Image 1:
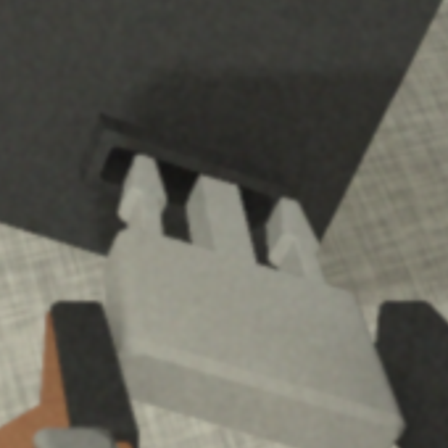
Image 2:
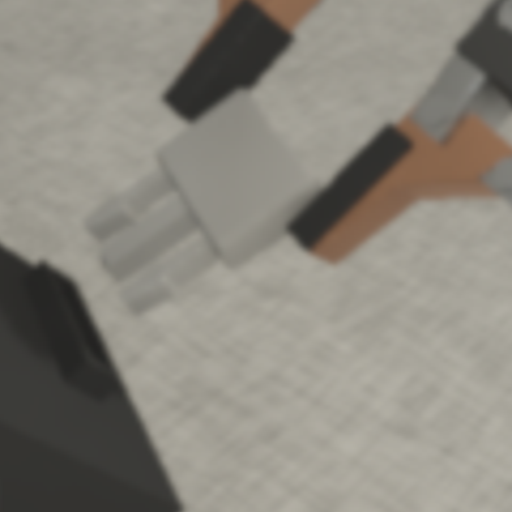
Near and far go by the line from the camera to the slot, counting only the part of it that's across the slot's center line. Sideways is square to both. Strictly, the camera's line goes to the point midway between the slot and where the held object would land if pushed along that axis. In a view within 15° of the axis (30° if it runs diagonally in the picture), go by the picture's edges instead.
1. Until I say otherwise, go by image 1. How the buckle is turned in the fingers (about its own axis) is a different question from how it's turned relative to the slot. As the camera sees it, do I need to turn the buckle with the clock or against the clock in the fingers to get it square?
against
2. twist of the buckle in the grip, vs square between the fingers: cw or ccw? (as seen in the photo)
cw
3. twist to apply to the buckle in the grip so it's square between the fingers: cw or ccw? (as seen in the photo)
ccw
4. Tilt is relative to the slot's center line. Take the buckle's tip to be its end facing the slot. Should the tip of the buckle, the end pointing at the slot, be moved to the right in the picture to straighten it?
No
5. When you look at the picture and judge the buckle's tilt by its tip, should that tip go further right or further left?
The tip should go further left.
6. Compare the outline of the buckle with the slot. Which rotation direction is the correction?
Clockwise
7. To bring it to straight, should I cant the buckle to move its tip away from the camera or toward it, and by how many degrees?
Tip away from the camera, 7°
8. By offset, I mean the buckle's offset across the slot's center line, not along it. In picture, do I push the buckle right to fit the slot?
No
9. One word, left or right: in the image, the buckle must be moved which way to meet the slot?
left
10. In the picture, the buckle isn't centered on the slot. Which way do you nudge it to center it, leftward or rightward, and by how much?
Leftward, 3.0 mm
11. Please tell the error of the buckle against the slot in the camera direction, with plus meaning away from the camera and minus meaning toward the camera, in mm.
-4.2 mm
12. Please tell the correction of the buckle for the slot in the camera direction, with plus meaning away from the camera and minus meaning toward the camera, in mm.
+4.2 mm
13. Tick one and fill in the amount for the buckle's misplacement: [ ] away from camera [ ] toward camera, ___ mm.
Toward camera, 4.2 mm
